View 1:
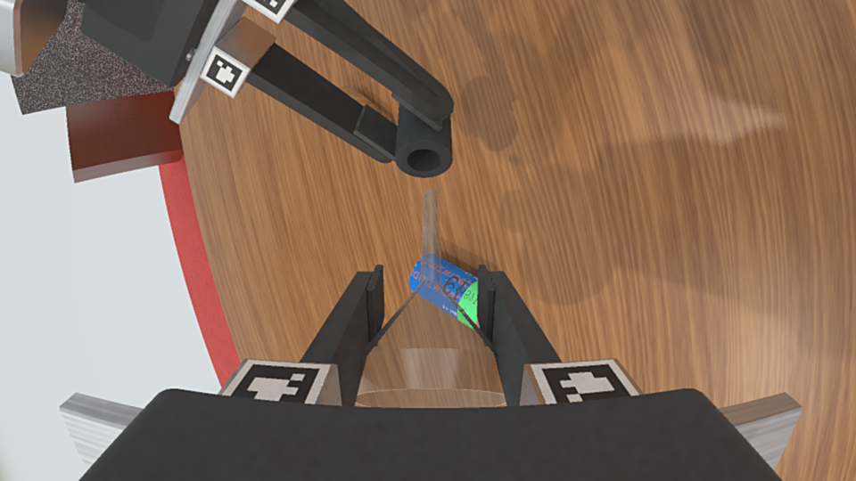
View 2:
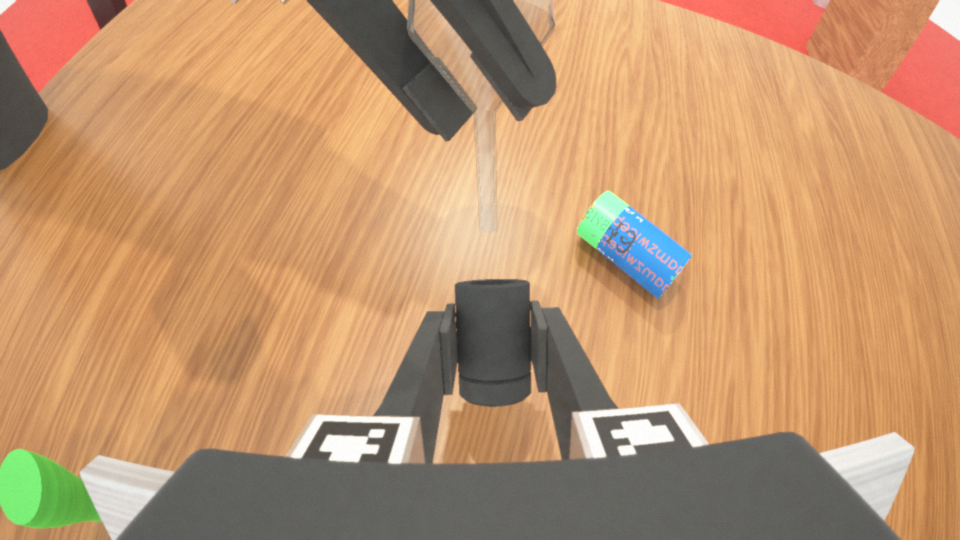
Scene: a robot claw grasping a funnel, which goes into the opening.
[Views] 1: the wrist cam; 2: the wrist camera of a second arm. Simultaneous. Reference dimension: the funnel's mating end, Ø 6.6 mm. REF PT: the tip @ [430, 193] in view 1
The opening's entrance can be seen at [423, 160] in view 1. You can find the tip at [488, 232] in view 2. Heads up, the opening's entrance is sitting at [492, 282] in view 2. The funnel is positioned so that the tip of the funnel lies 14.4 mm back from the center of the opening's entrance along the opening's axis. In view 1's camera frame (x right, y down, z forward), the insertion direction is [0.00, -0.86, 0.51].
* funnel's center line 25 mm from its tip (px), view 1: [430, 255]
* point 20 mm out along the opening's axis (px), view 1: [423, 203]
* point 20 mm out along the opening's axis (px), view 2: [489, 212]
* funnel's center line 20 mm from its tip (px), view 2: [486, 164]
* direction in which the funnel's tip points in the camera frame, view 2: [0.03, 1.00, 0.08]
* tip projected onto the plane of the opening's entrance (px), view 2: [490, 281]
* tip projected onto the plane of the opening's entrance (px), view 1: [430, 163]
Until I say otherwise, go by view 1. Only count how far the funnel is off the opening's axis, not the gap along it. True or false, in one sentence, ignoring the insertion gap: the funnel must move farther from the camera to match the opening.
False, it must not move farther from the camera.
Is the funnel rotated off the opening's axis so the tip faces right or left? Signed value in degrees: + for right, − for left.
0
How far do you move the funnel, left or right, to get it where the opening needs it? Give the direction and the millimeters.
3 mm left
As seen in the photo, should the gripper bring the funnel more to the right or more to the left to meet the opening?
It should bring it more to the left.
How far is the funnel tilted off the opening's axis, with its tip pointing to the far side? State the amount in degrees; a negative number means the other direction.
0
